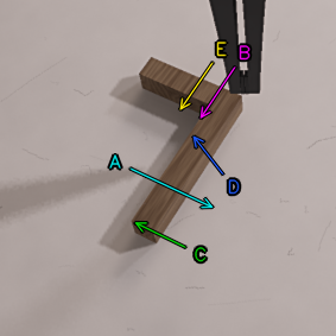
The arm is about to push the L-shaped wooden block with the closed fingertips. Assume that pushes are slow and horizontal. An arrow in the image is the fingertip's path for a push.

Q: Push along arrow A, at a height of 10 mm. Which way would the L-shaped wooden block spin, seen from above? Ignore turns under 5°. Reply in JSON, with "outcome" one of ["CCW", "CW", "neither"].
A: {"outcome": "CCW"}
